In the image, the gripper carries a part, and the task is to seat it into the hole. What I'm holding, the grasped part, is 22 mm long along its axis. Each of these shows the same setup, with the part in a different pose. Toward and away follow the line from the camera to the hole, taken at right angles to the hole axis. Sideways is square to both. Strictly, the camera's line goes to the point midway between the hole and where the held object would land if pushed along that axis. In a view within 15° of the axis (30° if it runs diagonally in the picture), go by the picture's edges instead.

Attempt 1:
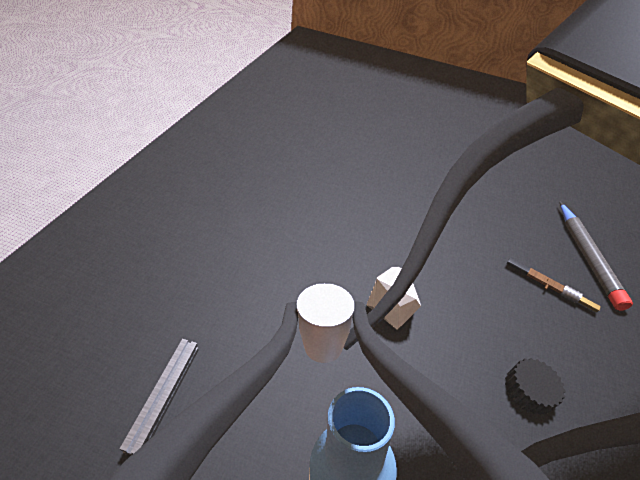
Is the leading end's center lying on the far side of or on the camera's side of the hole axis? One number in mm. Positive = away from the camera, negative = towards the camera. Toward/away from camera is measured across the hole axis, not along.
23.1
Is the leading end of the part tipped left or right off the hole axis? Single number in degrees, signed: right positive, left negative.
0
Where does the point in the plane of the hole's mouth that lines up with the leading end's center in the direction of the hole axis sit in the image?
[323, 350]

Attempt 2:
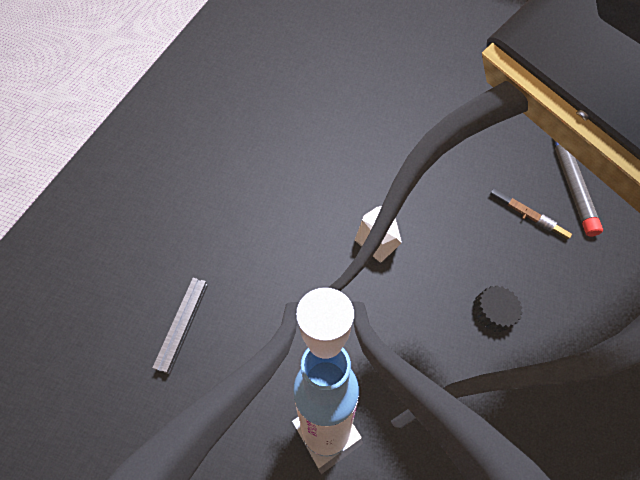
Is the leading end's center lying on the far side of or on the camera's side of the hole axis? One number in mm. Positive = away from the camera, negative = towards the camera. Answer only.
0.0
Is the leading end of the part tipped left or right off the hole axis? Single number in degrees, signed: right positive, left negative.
0
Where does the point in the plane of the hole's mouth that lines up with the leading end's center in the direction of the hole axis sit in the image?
[325, 364]

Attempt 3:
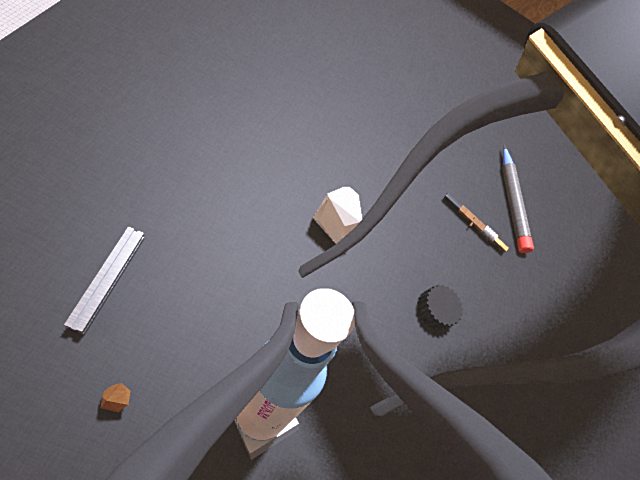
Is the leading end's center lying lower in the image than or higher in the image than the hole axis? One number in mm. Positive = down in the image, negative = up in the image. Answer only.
0.0
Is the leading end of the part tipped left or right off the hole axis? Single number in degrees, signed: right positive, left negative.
0
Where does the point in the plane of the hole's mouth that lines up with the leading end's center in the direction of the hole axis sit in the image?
[311, 339]

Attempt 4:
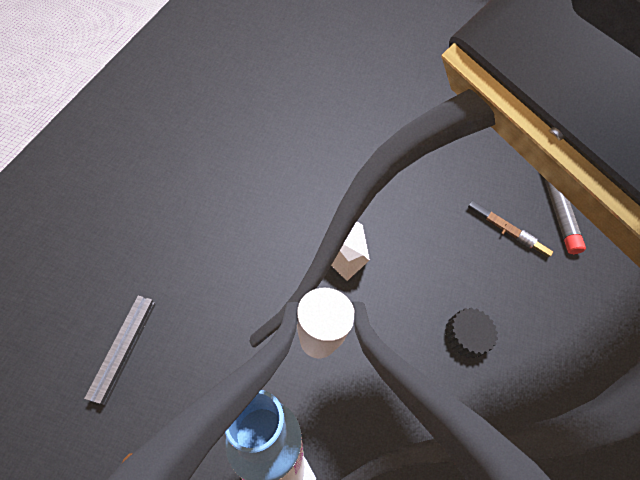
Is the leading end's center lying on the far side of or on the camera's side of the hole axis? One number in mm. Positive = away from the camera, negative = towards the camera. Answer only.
19.6
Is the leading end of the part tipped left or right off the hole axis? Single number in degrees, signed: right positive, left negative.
-6
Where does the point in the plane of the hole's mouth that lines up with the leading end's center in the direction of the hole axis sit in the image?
[318, 351]

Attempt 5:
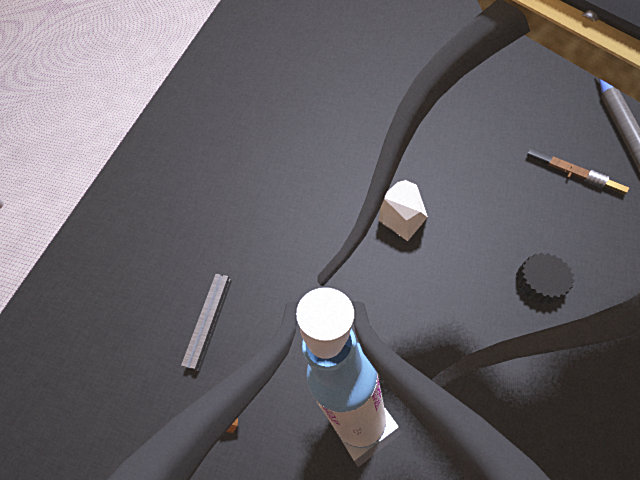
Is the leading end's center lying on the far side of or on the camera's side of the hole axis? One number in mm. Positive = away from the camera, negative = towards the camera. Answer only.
-1.6
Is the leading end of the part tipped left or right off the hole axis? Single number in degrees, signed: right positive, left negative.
-9
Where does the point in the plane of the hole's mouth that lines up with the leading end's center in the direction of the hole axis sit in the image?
[328, 347]

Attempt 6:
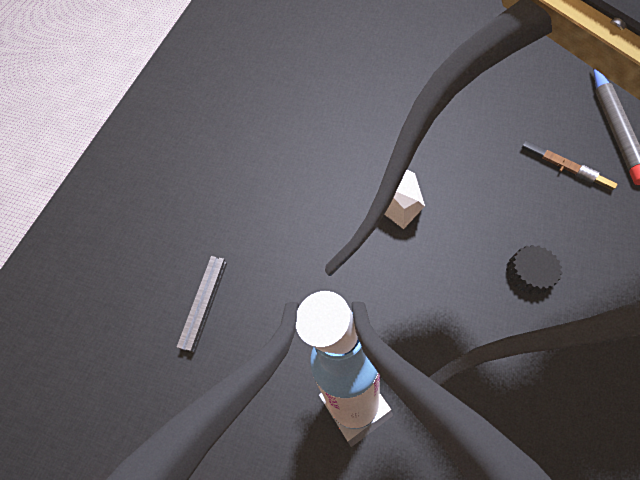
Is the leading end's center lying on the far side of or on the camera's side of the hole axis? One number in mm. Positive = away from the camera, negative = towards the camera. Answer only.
-3.7
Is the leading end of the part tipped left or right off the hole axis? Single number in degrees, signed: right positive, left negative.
11
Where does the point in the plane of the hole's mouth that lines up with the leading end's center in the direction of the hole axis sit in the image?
[341, 342]

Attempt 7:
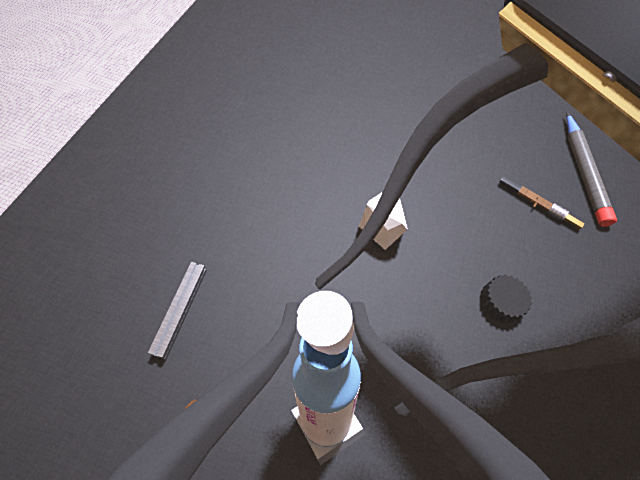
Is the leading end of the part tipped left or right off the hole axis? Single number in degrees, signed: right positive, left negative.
9
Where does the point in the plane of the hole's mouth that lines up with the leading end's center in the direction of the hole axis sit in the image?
[333, 346]

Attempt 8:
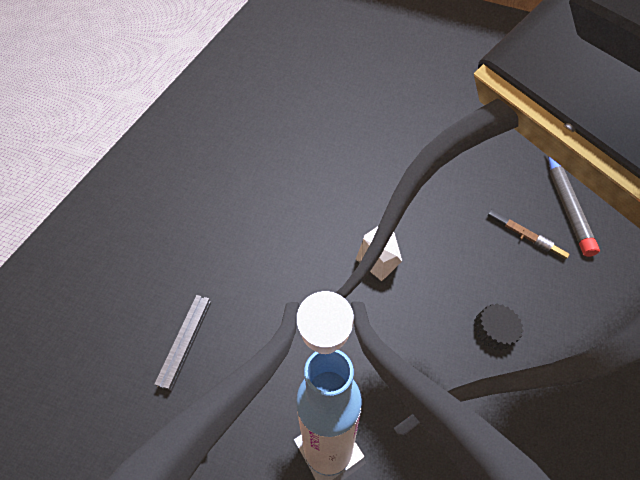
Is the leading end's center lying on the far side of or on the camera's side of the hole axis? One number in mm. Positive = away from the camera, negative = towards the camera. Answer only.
1.4
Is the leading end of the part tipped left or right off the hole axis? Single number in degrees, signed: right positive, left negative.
-1
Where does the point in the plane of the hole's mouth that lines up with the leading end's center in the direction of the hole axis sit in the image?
[325, 367]
